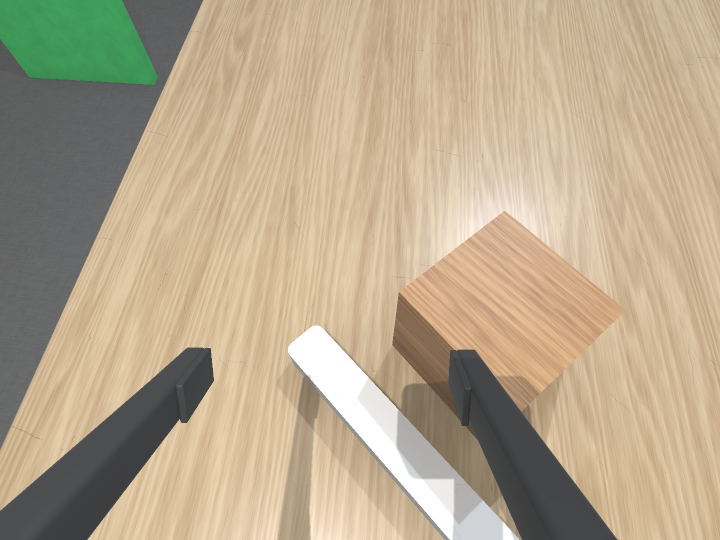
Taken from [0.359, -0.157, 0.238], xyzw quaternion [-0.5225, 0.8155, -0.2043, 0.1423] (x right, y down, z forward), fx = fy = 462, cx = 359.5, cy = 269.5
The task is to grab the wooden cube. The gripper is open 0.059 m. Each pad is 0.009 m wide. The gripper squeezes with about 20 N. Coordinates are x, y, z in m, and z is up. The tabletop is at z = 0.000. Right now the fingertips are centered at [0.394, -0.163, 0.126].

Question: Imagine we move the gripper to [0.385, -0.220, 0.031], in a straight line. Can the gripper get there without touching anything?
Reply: No
